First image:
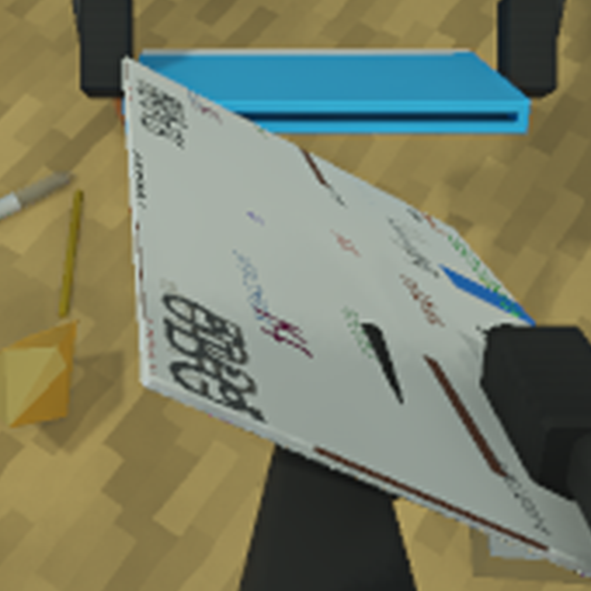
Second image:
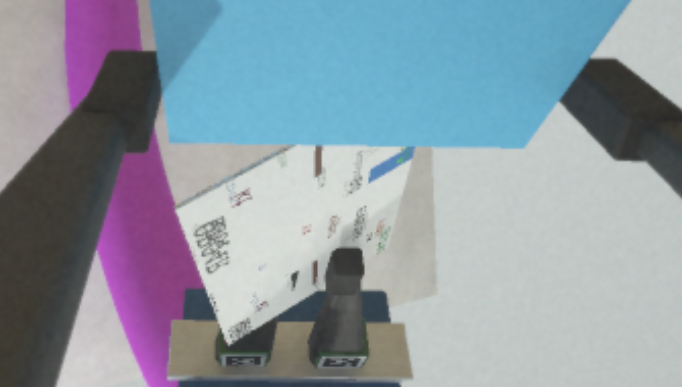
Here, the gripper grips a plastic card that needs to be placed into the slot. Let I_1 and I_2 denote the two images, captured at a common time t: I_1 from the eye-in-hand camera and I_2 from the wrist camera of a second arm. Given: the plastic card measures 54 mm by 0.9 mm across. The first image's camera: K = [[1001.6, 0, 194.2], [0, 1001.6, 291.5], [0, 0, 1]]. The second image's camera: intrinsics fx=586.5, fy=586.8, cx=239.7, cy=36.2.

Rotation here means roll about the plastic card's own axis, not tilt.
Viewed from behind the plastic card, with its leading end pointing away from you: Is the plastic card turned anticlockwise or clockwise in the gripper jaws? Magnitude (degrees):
Clockwise, 29 degrees

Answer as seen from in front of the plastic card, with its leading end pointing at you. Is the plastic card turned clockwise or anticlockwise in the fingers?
Anticlockwise

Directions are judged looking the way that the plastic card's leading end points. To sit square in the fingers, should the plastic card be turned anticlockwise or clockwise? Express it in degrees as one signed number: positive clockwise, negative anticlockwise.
-29

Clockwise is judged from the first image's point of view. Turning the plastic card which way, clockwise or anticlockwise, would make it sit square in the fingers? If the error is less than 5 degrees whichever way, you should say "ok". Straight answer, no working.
Anticlockwise
